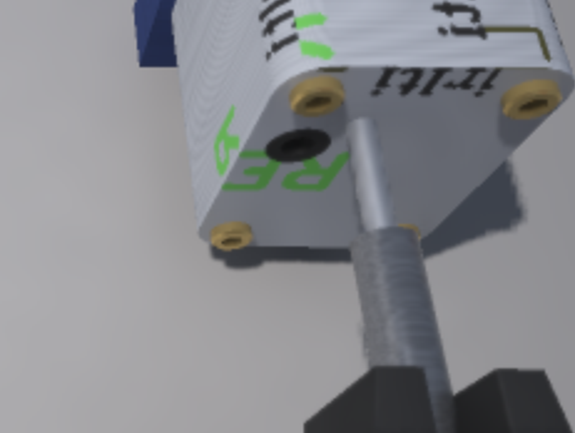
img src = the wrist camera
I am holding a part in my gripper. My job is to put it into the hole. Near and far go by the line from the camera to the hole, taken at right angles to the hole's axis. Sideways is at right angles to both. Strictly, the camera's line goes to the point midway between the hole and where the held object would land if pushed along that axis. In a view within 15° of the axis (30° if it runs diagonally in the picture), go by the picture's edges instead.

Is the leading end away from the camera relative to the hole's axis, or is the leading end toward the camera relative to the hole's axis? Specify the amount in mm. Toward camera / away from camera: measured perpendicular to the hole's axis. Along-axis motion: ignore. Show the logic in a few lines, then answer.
Leading end at (359, 122), hole at (297, 146)
Gap along the axis ≈ 1.1 mm
Pushed straight in, it lands at (358, 115)
Its miss has a component of 17.0 px toward the camera
Scale that way ≈ 3.7 px/mm
Offset = 17.0 / 3.7 = 4.6 mm
=> Toward, 4.6 mm
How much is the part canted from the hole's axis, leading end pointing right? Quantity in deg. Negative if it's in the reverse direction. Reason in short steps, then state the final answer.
Leading end at (359, 122)
30 mm back along its center line: (401, 329)
If it were straight, that would be at (404, 329)
The difference has a component of 3.0 px left
At about 9.08 px/mm, that's 3.0 / 9.08 = 0.3 mm
Its tail end leans asin(0.3 / 30) = 1° that way, so its leading end points right
=> 1
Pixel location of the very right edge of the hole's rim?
(314, 142)
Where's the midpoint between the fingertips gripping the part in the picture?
(414, 398)
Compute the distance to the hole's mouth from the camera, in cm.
14.8 cm
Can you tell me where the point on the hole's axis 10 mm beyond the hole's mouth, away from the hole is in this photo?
(308, 207)
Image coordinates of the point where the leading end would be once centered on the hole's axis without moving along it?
(298, 152)
